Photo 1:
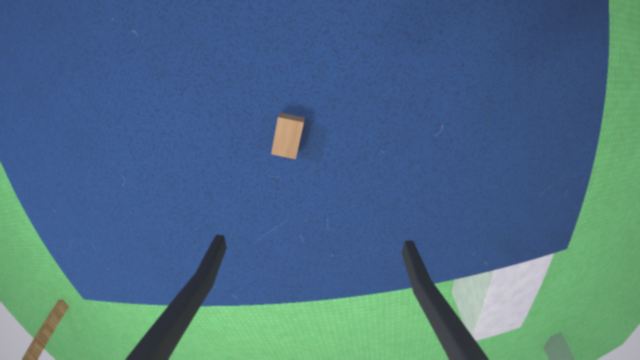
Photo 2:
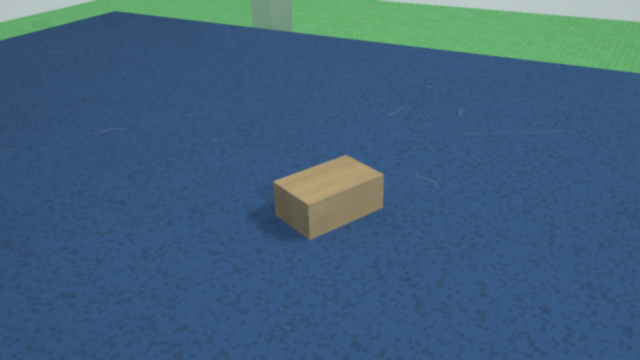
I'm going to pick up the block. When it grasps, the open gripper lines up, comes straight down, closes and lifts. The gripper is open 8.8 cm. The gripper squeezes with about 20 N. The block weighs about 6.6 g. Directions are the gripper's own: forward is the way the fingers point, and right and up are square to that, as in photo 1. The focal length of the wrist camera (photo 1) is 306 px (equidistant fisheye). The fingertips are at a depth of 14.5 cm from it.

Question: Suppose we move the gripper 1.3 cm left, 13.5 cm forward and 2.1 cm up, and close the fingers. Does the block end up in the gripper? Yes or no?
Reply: No

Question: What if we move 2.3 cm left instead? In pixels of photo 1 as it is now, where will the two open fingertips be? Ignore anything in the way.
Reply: (183, 238) and (357, 247)
